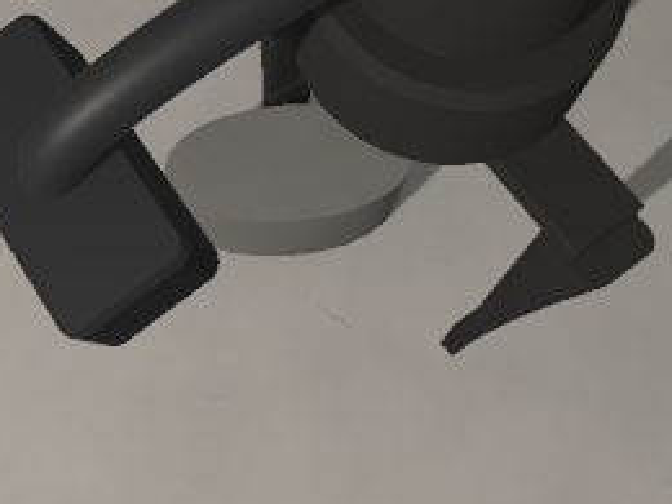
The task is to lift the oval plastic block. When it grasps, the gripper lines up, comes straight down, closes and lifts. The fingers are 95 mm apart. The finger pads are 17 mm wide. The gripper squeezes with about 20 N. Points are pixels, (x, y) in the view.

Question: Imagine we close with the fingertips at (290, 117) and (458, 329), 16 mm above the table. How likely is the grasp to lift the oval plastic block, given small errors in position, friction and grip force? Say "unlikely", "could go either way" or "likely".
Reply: could go either way
